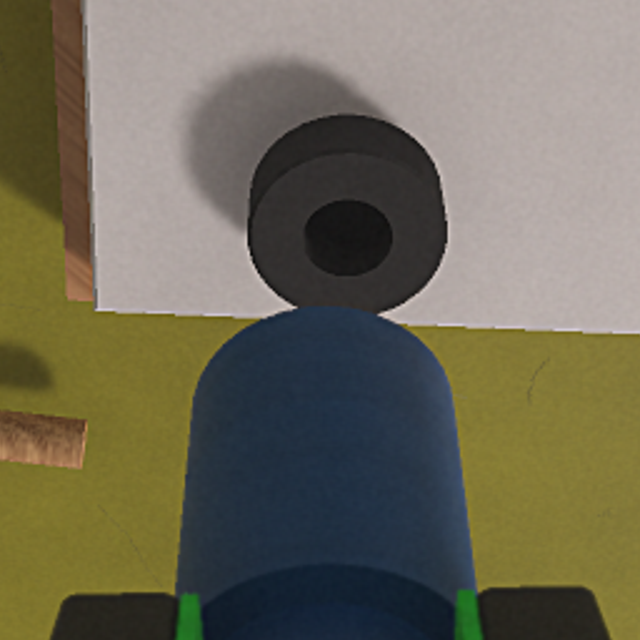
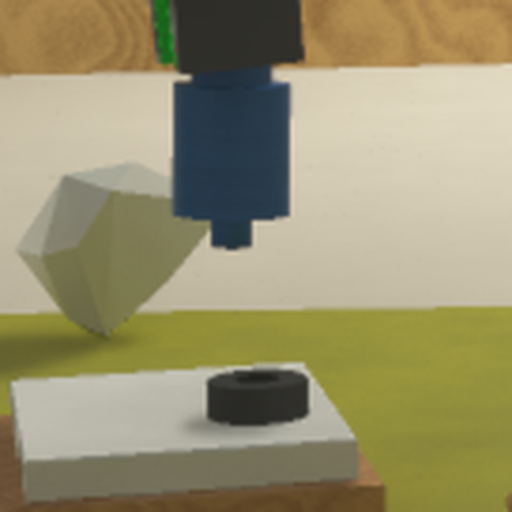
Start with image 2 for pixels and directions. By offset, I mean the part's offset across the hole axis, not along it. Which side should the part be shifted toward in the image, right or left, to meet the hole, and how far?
Right, 4 mm
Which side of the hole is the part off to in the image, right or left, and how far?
Left, 4 mm
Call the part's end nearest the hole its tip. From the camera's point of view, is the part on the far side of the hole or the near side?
The near side
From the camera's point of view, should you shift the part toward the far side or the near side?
The far side
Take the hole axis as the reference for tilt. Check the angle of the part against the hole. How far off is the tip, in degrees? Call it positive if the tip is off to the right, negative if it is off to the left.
-3°
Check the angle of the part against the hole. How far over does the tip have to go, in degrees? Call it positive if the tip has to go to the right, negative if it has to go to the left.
+3°
